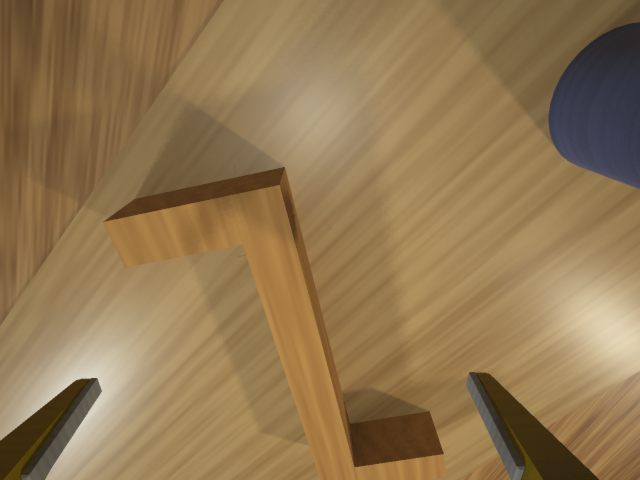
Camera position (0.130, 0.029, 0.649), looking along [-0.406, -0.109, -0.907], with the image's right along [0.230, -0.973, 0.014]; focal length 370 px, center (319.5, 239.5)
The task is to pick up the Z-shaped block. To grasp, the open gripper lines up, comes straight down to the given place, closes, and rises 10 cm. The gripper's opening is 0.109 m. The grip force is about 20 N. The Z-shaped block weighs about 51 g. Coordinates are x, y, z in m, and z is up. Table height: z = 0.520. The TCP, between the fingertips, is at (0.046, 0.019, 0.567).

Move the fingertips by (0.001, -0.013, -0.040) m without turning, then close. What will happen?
It's held firmly, and lifts cleanly.

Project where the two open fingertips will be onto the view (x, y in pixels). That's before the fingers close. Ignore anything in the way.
(187, 308) and (460, 304)
